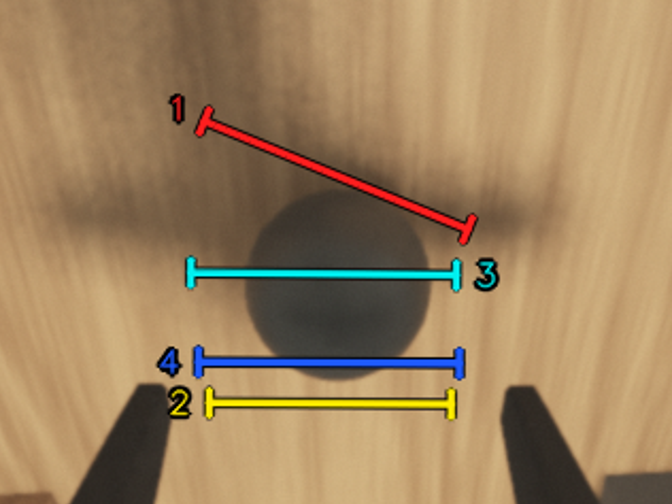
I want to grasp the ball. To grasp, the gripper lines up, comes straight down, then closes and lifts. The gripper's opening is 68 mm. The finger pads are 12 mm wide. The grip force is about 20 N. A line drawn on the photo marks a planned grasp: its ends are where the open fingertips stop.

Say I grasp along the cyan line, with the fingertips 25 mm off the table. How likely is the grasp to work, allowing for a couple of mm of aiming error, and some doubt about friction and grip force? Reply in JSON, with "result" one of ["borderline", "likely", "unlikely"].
{"result": "likely"}
